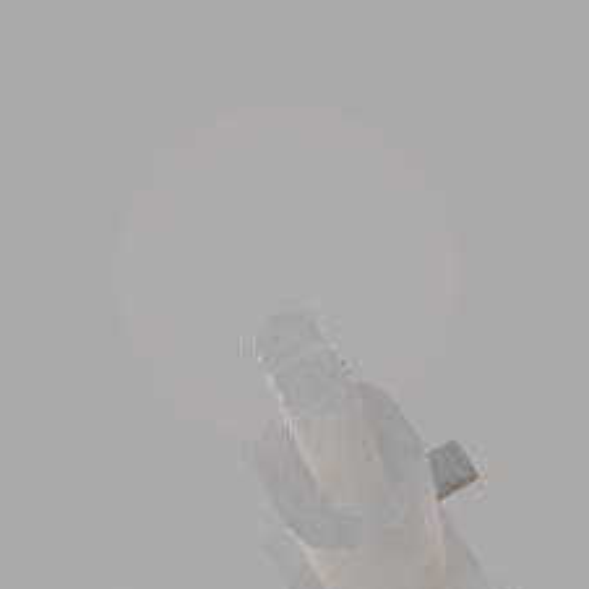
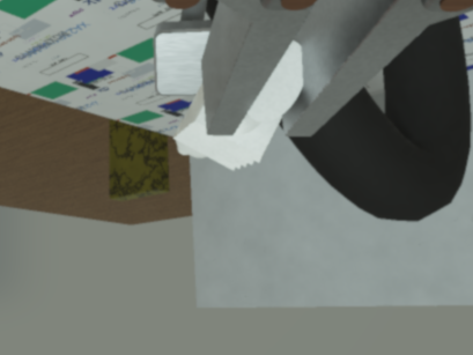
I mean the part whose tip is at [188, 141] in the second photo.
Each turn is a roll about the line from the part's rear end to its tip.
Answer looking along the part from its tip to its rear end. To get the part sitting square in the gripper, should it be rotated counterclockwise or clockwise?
clockwise
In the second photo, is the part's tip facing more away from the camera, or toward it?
away
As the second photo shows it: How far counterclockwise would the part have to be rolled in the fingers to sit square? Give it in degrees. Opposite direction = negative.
+28
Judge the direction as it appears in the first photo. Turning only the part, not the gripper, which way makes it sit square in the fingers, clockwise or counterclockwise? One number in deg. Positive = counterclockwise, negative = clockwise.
-28
